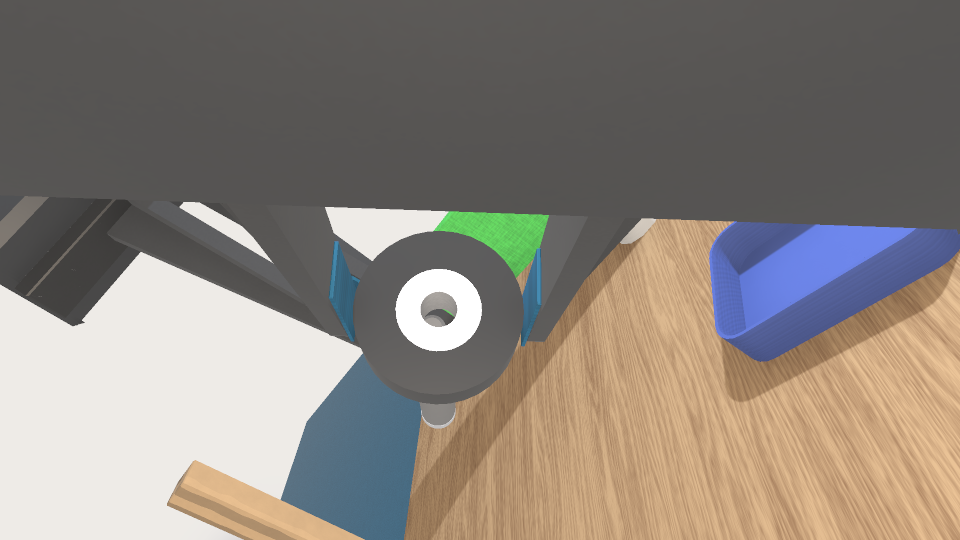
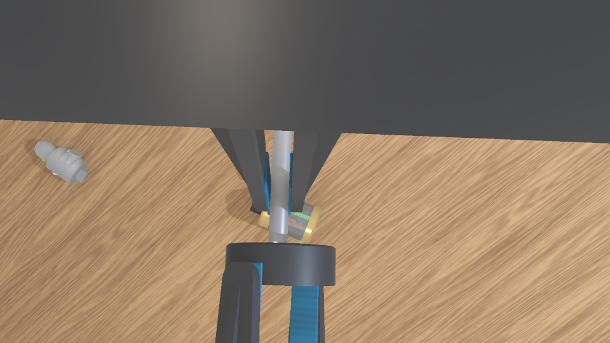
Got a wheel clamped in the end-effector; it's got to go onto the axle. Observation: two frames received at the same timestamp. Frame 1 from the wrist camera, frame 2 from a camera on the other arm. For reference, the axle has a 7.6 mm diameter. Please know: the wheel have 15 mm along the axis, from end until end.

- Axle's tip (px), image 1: (431, 327)
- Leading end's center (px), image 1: (439, 325)
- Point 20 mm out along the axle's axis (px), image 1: (430, 305)
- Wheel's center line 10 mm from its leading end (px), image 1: (439, 314)
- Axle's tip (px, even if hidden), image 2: (277, 245)
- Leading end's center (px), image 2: (281, 245)
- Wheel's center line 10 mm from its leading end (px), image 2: (280, 271)
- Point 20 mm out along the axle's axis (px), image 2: (275, 297)
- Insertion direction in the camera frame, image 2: [0.03, -0.98, 0.22]
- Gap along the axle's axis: 0.2 mm
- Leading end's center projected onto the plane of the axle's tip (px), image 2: (281, 245)
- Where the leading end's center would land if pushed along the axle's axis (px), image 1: (439, 325)

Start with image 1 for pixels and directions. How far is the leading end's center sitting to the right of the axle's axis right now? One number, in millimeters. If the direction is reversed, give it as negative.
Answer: 2.1

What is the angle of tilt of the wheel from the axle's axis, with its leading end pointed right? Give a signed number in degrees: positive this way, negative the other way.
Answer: 0

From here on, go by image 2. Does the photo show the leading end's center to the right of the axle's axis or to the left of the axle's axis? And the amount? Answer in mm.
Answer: 1.5 mm right

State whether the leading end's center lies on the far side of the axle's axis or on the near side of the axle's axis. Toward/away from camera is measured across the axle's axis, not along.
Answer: Far side

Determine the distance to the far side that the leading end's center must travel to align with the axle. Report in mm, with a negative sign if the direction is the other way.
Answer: -1.4
